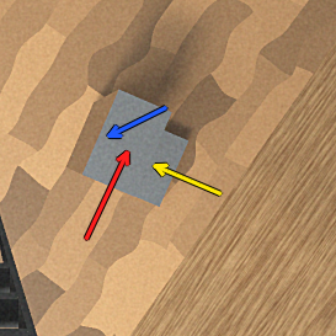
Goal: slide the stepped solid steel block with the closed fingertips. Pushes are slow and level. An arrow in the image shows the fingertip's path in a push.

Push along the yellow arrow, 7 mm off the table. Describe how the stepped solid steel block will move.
It slides along with almost no turn.
